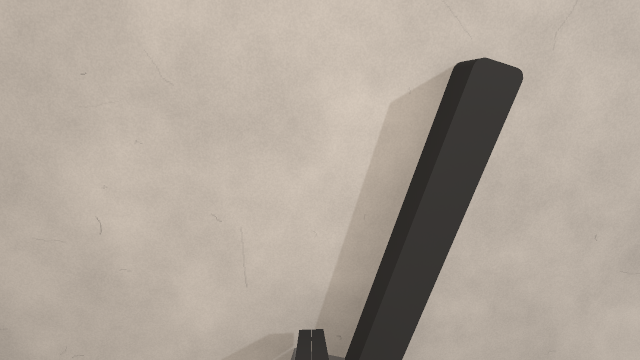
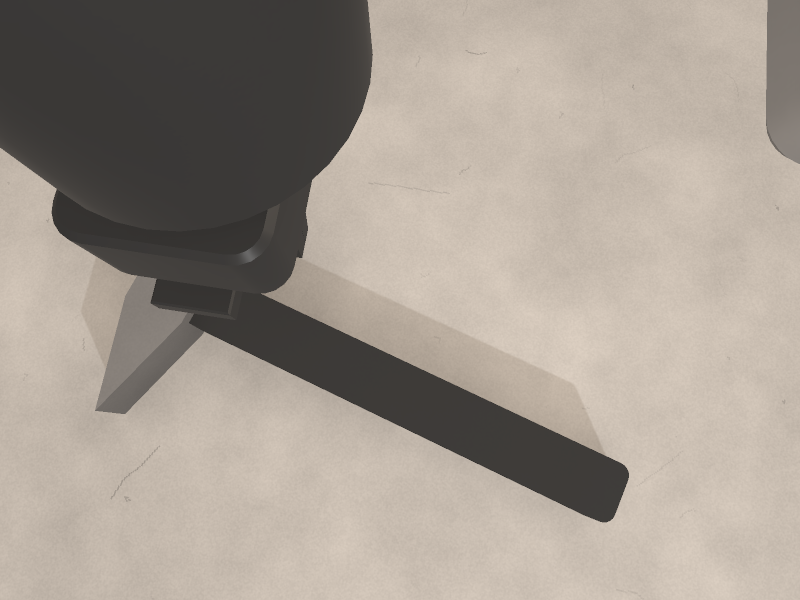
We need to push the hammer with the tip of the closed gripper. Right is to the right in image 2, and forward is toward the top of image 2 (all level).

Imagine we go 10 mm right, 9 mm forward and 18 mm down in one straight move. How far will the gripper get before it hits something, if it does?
About 11 mm
